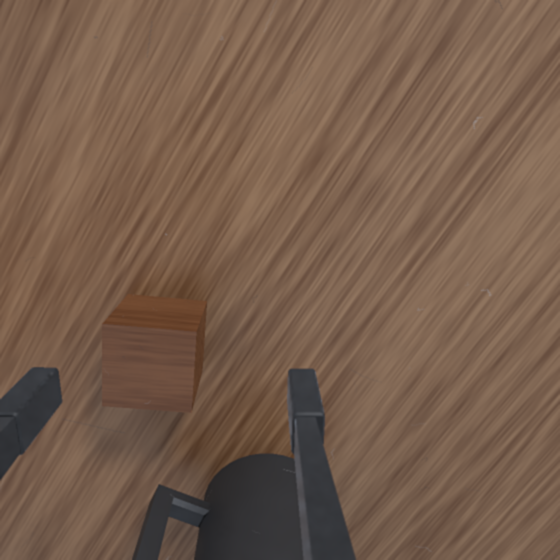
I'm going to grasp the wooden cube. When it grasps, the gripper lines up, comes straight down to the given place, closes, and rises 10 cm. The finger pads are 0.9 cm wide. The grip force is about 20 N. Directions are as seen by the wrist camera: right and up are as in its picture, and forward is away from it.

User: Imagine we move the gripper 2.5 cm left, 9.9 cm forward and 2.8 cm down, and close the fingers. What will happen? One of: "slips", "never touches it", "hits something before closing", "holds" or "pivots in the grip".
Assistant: never touches it

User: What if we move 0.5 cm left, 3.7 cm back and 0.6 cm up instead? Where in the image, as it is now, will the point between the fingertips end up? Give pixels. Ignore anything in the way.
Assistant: [112, 395]

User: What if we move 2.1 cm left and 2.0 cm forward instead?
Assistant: [124, 372]
